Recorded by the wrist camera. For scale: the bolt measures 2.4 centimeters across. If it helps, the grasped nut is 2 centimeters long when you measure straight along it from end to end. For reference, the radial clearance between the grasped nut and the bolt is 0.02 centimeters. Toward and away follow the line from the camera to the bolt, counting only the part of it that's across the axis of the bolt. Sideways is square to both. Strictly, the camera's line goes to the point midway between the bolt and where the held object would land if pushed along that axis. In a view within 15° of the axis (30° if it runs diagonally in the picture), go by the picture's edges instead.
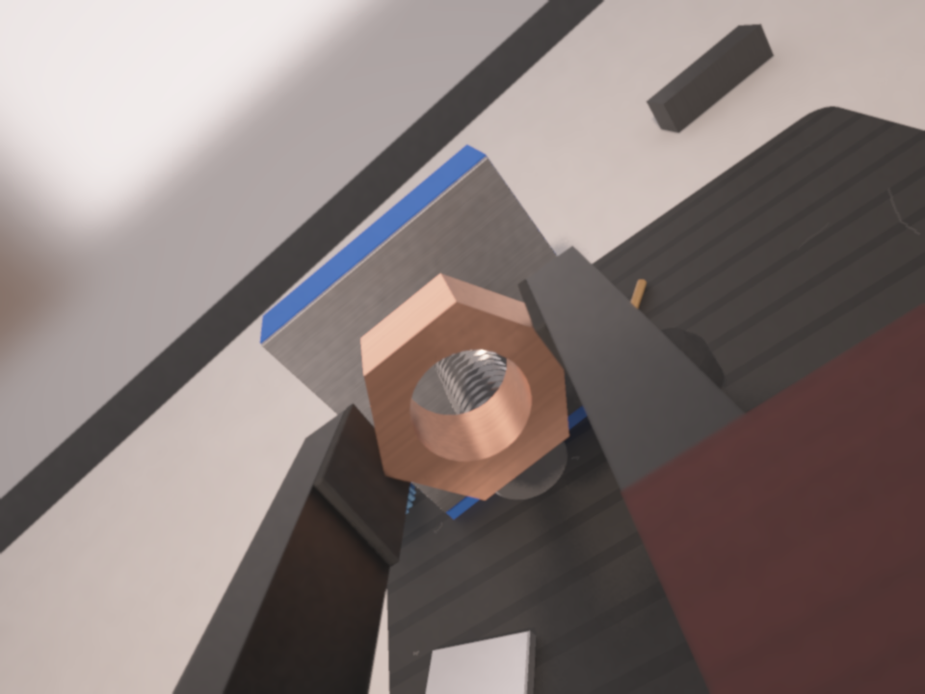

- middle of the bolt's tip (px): (527, 465)
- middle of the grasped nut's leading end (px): (454, 367)
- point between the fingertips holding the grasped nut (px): (462, 382)
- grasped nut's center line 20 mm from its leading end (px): (471, 406)
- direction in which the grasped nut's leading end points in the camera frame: [-0.17, -0.36, 0.92]
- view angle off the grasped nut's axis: 25.1°
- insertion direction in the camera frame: [-0.24, -0.41, 0.88]
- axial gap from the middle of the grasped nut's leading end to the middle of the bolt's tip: 6.4 mm
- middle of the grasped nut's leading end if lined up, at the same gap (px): (535, 479)
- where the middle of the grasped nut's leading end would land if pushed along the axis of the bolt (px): (448, 355)
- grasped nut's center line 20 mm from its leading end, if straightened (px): (477, 411)
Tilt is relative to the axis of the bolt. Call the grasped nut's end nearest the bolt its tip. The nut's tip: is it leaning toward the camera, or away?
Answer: away
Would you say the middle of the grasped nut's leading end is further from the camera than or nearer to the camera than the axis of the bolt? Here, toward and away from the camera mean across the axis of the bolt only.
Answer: nearer
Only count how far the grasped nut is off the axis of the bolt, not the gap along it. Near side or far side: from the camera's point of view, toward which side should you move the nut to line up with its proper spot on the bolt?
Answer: Far side
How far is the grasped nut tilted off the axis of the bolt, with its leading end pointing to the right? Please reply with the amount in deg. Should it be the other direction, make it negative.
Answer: 1.8
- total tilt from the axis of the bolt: 4.8°
